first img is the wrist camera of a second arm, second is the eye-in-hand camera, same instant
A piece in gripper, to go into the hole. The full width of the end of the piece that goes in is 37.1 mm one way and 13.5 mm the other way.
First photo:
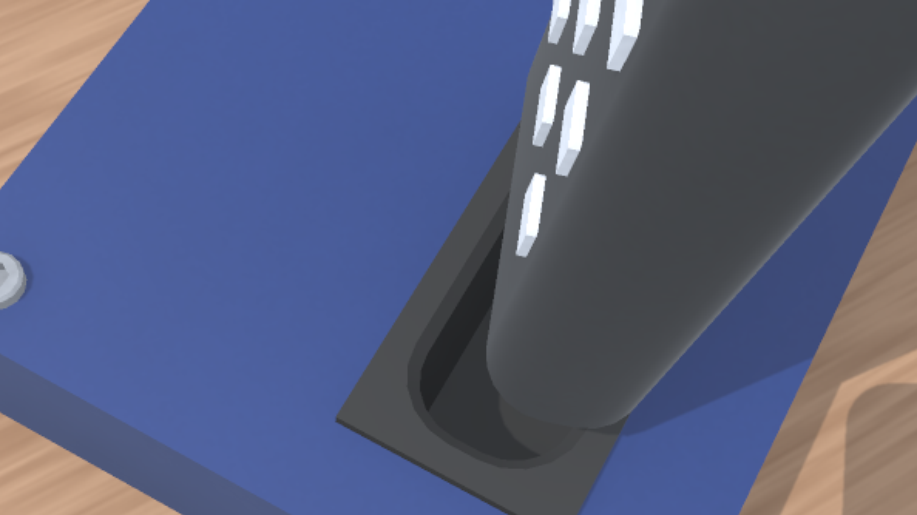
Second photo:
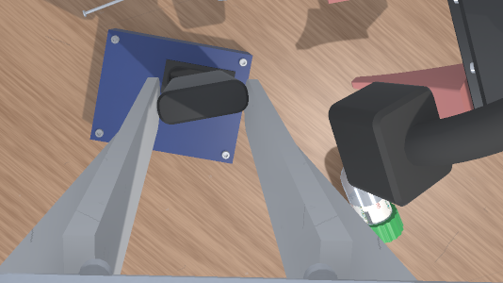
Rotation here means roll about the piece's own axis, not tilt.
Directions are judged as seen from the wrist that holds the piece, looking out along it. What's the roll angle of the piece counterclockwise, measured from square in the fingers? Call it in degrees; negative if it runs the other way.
11

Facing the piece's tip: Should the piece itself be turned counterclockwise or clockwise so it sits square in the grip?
Counterclockwise

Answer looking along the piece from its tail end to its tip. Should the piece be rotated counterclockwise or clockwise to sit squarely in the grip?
Clockwise
